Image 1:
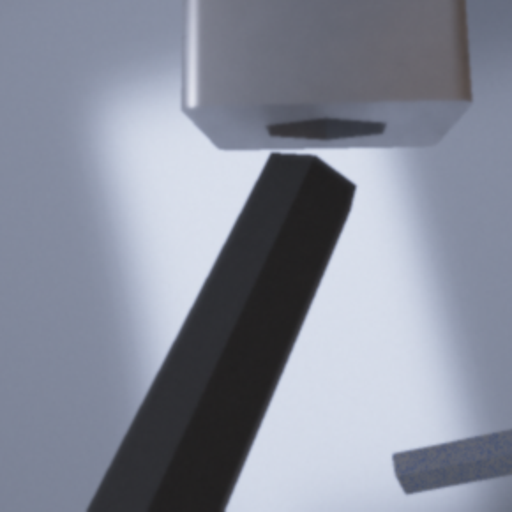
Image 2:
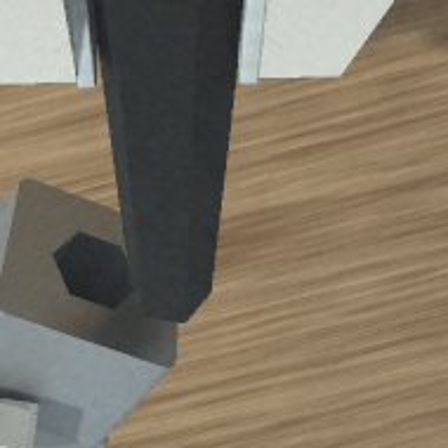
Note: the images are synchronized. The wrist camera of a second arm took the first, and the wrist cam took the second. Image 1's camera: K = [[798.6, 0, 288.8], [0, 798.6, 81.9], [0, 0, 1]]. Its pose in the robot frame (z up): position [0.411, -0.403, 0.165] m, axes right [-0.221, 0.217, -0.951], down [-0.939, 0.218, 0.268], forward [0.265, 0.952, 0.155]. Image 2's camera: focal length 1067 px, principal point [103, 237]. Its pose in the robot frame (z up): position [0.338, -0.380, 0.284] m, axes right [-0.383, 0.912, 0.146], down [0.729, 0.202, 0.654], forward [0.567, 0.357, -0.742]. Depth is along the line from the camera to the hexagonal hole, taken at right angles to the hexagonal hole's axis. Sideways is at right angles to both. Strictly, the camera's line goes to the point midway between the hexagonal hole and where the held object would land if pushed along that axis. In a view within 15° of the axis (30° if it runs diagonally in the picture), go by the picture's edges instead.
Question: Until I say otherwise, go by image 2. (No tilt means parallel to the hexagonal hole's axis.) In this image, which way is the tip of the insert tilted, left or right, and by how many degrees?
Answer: Right, 12 degrees
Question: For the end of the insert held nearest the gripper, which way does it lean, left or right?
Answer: left
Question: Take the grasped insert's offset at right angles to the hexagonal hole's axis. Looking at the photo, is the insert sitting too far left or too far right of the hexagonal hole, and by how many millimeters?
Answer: Too far right, 9.6 mm
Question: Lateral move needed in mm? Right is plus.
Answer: -9.6 mm
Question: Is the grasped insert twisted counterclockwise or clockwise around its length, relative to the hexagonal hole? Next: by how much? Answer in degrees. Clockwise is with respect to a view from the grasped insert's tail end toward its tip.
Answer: clockwise, 1 degree
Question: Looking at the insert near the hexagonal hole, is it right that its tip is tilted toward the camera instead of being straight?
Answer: No
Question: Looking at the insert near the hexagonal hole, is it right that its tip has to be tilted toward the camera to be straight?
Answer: Yes
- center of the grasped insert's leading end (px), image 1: [311, 181]
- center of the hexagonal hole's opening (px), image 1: [326, 129]
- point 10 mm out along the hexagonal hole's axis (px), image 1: [328, 232]
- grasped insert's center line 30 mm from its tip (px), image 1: [186, 452]
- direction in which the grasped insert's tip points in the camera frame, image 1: [0.39, -0.73, 0.56]
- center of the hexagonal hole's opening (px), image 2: [95, 269]
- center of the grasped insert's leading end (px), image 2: [170, 286]
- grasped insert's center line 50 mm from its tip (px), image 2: [168, 137]
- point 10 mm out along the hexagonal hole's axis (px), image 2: [125, 228]
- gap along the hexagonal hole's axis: 4.1 mm
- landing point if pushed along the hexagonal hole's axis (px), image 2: [157, 301]
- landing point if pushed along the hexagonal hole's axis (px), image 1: [311, 144]
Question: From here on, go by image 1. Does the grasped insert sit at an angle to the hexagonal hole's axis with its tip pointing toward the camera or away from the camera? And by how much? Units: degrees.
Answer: away, 26 degrees
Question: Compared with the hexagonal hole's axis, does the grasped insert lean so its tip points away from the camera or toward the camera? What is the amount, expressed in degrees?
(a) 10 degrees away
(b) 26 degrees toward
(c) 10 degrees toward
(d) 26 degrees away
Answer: d
